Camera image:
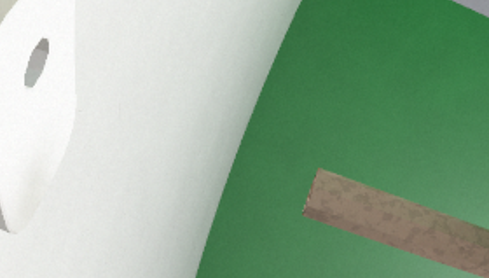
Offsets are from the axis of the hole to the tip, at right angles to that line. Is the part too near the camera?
No
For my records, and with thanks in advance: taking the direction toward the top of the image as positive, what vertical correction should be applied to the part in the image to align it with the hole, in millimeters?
+3.6 mm
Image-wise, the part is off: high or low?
Low
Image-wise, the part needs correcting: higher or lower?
Higher
